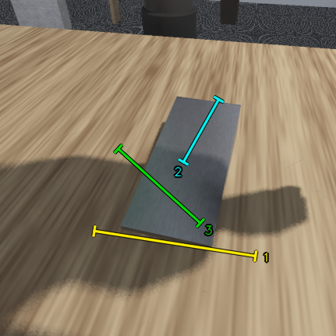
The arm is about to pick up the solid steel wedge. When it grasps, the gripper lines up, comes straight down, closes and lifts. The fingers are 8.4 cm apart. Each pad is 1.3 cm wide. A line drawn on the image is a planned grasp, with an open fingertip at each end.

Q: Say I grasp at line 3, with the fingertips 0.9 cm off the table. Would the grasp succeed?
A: No
